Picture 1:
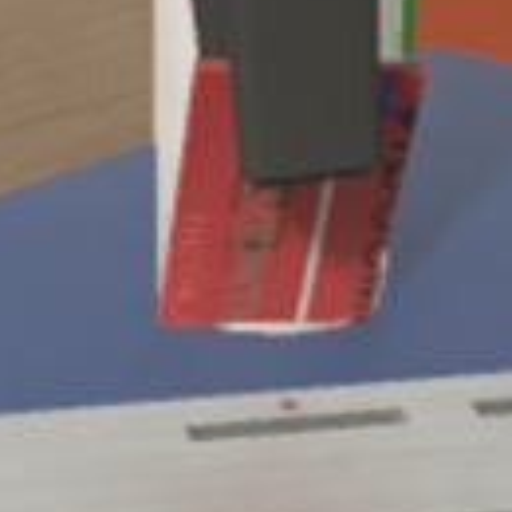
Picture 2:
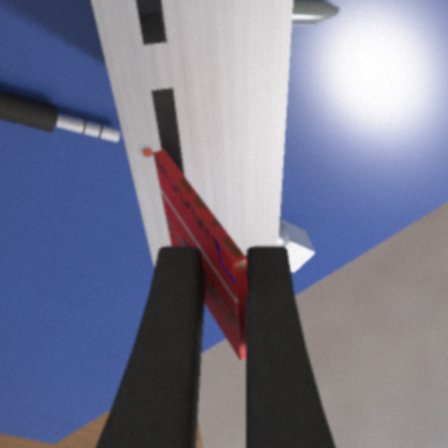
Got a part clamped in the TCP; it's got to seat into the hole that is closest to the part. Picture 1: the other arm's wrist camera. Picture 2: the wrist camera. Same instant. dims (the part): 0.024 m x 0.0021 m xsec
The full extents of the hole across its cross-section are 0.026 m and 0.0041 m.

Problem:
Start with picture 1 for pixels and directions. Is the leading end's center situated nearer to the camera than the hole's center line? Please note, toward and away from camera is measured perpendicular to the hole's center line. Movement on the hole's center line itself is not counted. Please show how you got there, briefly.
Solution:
Picture 1: leading end at (263, 318), hole at (298, 424)
Picture 2: leading end at (168, 204), hole at (171, 148)
Let g be the gap along the axis, d the offset away from picture 1's camera, and s the offset to the right in picture 1
s ≈ -4.5 mm
In picture 1 it looks 11.7 mm out along the axis: 0.9 g + 0.44 d = 11.7
In picture 2 it looks -2.9 mm across the axis (right is positive): -0.95 d + 0.31 s = -2.9
Solving: g = 12.2 mm, d = 1.6 mm
Answer: no
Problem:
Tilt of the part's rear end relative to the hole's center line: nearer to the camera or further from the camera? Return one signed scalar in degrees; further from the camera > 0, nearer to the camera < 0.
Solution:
-13
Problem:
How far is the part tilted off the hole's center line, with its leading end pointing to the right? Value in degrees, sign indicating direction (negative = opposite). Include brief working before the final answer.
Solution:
Leading end at (263, 318)
10 mm back along its center line: (277, 245)
If it were straight, that would be at (266, 234)
The difference has a component of 11.7 px to the right
At about 9.14 px/mm, that's 11.7 / 9.14 = 1.3 mm
Its rear end leans asin(1.3 / 10) = 7° that way, so its leading end points to the left
Answer: -7
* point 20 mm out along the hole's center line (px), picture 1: (305, 260)
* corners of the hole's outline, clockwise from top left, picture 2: (151, 90), (173, 87), (187, 195), (169, 198)
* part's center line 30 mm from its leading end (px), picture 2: (237, 306)
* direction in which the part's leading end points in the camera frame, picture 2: [-0.47, -0.65, 0.60]
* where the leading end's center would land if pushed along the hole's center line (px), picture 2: (160, 166)
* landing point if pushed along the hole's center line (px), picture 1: (260, 416)
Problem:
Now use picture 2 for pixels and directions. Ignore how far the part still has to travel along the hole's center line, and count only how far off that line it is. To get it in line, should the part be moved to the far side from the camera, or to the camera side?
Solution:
To the camera side, 3.8 mm.
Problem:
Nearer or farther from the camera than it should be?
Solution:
farther
